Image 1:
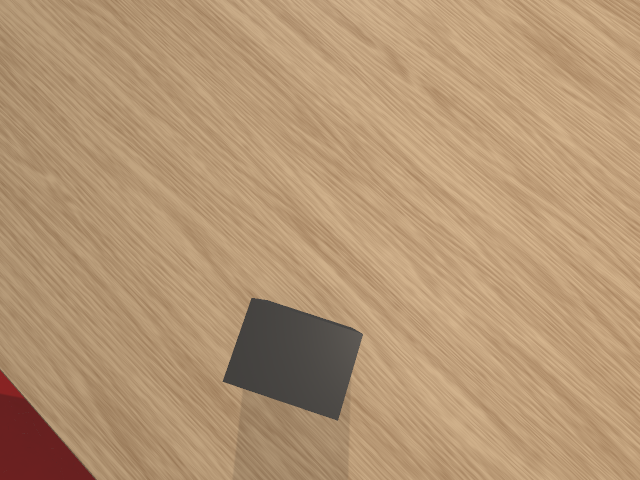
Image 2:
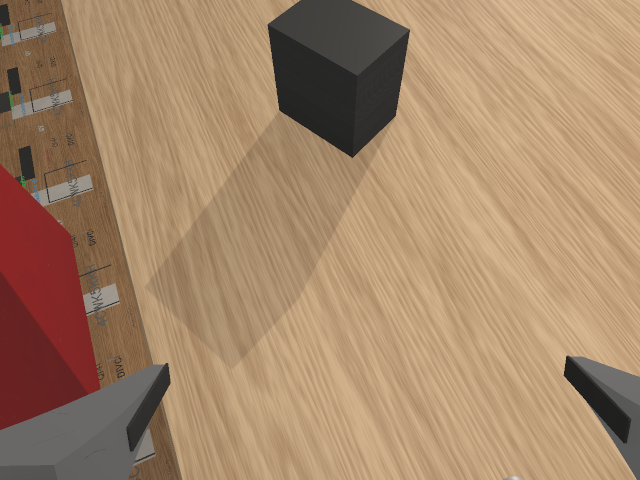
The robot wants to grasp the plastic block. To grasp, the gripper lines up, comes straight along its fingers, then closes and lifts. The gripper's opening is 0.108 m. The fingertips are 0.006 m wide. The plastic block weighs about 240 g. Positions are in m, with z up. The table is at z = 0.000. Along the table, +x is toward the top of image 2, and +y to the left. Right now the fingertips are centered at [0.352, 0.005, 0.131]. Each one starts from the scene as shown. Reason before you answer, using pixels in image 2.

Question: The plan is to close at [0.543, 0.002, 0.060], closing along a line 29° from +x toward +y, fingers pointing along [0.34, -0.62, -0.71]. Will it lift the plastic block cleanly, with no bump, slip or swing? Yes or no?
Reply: Open fingertips: [307, 27] and [399, 137]
Their height above the table: 0.060 m
Way in: a finger hits the plastic block at [282, 18].
Answer: No

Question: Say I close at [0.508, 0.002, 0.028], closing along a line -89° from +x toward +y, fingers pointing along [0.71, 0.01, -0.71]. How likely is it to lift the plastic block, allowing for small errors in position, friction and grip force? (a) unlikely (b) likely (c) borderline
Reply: Open fingertips: [264, 160] and [435, 155]
Their height above the table: 0.028 m
Way in: clear.
Between the pads: nothing. They close 0.029 m to the side of it.
Answer: a

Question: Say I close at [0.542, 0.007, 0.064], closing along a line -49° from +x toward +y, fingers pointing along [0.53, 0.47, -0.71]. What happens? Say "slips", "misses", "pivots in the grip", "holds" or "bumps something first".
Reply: Open fingertips: [270, 119] and [404, 32]
Their height above the table: 0.064 m
Way in: clear.
The fingers overlap it by 0.016 m from their tips.
Width at the pads: 0.052 m
Once gripped, the pads press on it about 5° from head-on.
Weight: about 240 g
Center of mass: [337, 74]
The pads can hold that.
Answer: holds
